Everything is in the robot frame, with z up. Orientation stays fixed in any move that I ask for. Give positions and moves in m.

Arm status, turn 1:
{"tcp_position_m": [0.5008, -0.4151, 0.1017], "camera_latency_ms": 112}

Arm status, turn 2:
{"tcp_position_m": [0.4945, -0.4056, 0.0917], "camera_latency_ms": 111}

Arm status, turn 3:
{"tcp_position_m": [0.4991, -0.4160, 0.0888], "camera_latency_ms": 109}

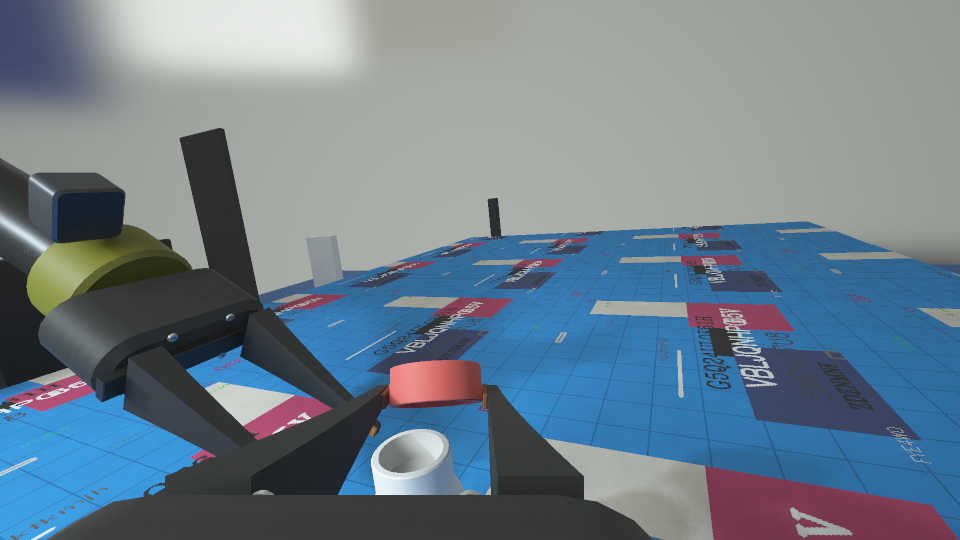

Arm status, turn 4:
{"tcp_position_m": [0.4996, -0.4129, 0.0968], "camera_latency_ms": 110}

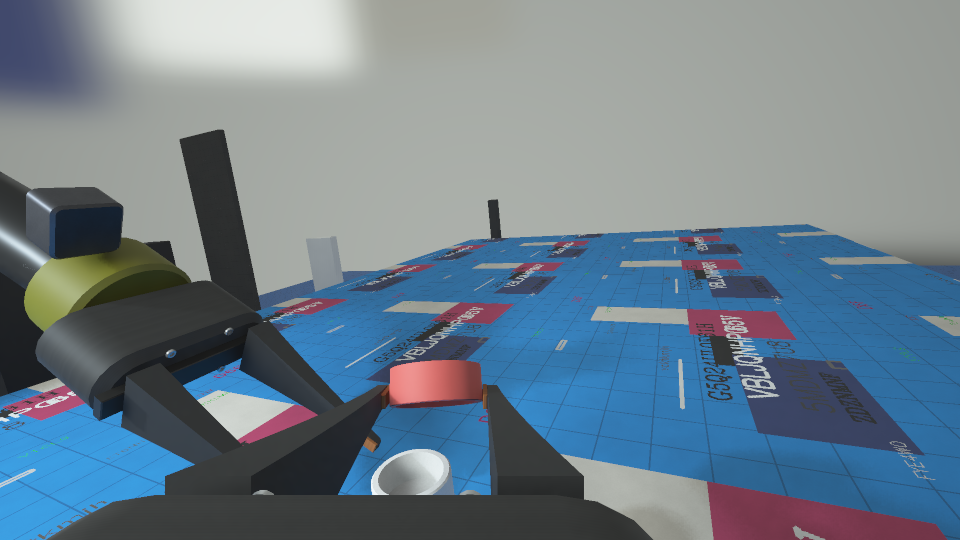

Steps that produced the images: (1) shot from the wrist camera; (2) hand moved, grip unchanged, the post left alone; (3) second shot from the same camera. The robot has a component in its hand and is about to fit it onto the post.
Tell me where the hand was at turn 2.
[0.4945, -0.4056, 0.0917]
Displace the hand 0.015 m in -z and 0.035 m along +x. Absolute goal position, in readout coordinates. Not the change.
[0.5346, -0.4129, 0.0818]
